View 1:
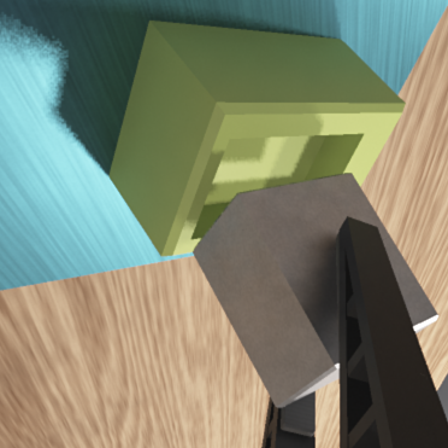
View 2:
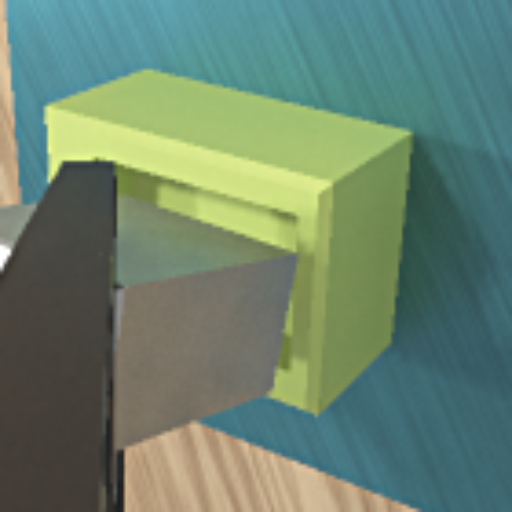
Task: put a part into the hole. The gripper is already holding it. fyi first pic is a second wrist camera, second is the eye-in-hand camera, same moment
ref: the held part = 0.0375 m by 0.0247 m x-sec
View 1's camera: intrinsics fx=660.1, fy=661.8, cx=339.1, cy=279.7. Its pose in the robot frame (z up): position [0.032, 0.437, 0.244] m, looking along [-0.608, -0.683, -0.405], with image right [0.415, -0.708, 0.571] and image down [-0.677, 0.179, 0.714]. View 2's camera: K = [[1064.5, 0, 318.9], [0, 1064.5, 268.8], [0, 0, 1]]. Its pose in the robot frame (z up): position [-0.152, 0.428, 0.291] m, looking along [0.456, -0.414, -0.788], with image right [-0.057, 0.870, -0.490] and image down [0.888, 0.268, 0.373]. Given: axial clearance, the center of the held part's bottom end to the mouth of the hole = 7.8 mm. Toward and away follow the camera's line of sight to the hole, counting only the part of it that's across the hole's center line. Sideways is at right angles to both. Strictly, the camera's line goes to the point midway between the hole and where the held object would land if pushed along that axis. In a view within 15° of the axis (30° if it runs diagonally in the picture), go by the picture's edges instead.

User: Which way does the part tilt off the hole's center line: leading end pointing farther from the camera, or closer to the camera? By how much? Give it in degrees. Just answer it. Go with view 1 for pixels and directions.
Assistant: 13° closer

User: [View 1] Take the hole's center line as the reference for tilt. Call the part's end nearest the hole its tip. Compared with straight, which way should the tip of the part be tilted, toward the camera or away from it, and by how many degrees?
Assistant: Away from the camera, 13°

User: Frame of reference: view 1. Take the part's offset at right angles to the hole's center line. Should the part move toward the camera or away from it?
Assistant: away

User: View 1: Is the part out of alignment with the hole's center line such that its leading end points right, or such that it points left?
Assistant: Right

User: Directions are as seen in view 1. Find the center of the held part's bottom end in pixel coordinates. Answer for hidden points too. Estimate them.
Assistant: (272, 208)

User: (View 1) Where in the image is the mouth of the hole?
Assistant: (280, 185)

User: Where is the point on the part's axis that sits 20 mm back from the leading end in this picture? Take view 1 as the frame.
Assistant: (312, 276)

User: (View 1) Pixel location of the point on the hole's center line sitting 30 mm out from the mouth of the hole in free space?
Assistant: (346, 266)

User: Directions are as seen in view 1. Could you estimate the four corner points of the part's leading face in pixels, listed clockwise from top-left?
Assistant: (237, 192), (346, 172), (300, 221), (194, 246)

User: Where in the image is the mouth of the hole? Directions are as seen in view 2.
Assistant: (190, 263)

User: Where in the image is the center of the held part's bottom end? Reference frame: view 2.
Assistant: (200, 290)

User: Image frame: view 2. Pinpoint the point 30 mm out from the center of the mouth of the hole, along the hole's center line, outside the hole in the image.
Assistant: (82, 331)

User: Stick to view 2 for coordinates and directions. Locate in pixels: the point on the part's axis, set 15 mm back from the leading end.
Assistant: (144, 302)

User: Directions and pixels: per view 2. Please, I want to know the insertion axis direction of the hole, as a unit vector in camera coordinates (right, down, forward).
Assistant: [0.49, -0.37, 0.79]

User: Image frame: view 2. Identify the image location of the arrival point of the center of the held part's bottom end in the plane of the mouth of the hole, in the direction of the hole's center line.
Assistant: (225, 273)

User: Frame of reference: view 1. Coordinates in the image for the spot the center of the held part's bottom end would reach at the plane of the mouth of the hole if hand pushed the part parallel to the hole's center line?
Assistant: (256, 188)

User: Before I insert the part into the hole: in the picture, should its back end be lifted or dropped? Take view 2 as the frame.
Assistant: Dropped

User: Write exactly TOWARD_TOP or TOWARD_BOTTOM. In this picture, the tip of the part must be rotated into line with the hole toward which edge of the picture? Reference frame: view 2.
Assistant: TOWARD_TOP

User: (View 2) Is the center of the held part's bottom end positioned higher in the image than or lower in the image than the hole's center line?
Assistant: Lower

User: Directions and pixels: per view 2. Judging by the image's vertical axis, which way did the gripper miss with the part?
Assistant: Down
